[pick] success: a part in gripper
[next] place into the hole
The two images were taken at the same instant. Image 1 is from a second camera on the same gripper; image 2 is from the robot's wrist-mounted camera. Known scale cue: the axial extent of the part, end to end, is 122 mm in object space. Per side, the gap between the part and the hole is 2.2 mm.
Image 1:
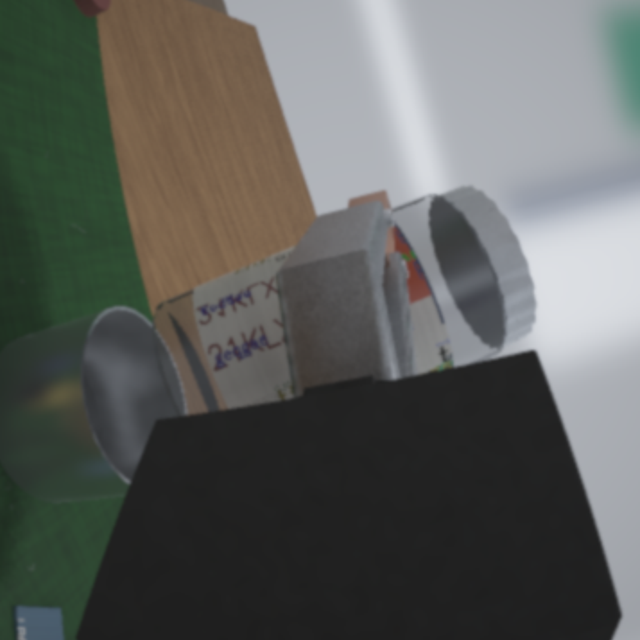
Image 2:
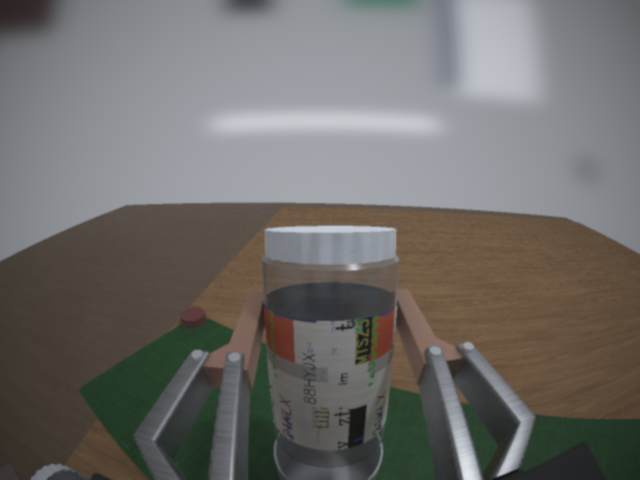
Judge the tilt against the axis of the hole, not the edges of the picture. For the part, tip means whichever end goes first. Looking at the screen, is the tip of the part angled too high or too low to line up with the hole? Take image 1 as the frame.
Too low
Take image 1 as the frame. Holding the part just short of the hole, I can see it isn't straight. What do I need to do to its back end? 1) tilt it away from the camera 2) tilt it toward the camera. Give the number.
2
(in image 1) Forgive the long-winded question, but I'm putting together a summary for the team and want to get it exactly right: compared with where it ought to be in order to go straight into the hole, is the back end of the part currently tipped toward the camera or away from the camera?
Away
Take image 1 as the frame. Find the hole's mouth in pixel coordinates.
(141,398)
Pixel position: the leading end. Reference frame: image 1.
(192,386)
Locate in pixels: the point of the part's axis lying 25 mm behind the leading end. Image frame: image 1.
(253,362)
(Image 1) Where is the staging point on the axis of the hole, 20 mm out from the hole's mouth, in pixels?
(185,388)
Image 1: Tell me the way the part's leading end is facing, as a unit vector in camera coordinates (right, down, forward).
[-0.92, 0.38, -0.12]
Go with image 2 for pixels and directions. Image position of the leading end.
(329,430)
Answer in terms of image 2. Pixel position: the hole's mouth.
(328,447)
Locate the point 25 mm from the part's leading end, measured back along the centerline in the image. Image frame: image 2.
(329,400)
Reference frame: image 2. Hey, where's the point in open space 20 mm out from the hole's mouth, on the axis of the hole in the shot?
(329,433)
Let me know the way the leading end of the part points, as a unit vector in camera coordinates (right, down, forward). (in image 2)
[0.01, 1.00, 0.09]
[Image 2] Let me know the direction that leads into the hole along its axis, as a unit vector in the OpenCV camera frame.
[0.00, 0.94, 0.33]
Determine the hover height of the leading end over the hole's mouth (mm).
23.0
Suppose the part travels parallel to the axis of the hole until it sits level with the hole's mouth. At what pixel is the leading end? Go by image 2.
(328,448)
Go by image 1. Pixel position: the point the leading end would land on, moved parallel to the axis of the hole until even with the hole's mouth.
(141,398)
